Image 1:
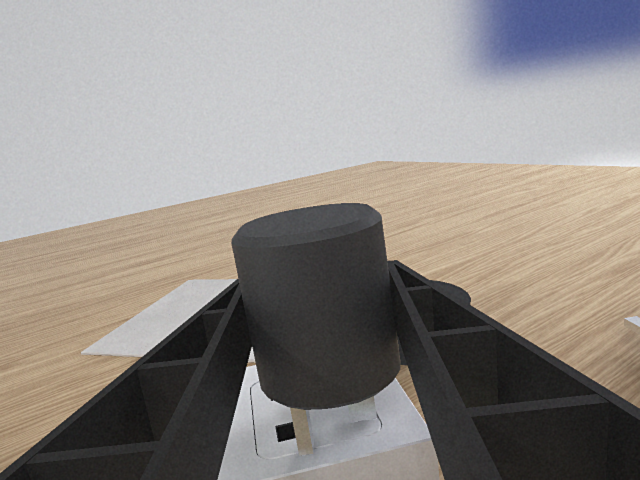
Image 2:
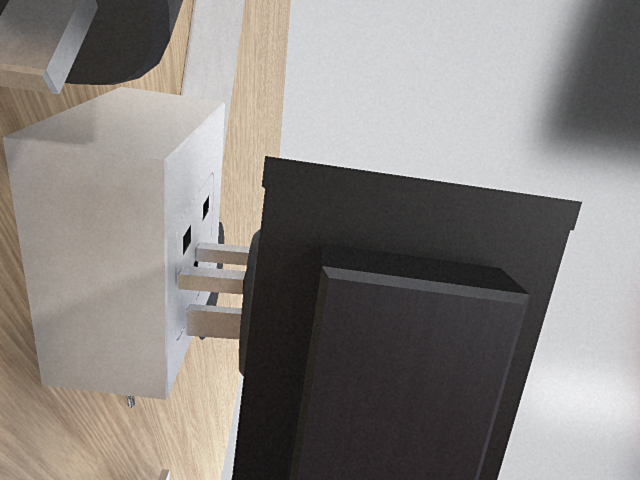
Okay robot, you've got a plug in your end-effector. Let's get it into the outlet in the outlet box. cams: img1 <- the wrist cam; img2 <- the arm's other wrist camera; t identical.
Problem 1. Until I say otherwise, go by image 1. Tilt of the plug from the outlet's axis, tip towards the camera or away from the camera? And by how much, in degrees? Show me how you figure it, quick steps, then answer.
If it were straight, the plug would be seen about 54° from end-on
It's seen about 57° from end-on
Its back end leans 57 - 54 = 3° away from the camera, so its tip points towards the camera
So: 3° towards
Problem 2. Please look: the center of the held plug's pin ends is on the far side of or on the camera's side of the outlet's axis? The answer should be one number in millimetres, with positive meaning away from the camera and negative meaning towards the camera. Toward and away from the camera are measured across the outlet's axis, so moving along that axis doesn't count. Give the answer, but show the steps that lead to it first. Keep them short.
Image 1: tip at (339, 421), outlet at (310, 404)
Image 2: tip at (187, 295), outlet at (196, 251)
Let g be the gap along the axis, d the offset away from image 1's camera, and s the offset to the right in image 1
s ≈ 8.3 mm
In image 1 it looks -6.2 mm out along the axis: 0.83 g + 0.55 d - 0.02 s = -6.2
In image 2 it looks -0.6 mm out along the axis: 0.98 g + 0.18 d + 0.08 s = -0.6
Solving: g = 1.0 mm, d = -12.5 mm
So: -12.5
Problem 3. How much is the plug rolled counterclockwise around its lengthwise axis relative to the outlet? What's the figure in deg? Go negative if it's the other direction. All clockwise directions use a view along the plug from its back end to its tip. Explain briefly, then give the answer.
Across its tip, its midline runs from (301, 426) to (376, 416)
Matched to the outlet, that would run from (302, 430) to (375, 412)
So it's rolled about 11° clockwise
So: -11
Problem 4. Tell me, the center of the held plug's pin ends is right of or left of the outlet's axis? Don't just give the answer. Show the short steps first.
Tip at (339, 421), outlet at (310, 404)
Gap along the axis ≈ 1.0 mm
Pushed straight in, it lands at (339, 424)
Its miss has a component of 26.1 px right
Scale that way ≈ 3.16 px/mm
Offset = 26.1 / 3.16 = 8.3 mm
So: right
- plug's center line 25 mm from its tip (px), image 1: (326, 346)
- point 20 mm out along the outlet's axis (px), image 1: (302, 349)
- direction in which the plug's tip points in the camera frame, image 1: [0.15, 0.96, 0.22]
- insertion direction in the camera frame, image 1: [0.12, 0.96, 0.26]
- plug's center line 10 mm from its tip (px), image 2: (223, 298)
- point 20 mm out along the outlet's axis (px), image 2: (262, 260)
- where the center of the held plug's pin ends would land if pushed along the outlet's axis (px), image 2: (183, 294)
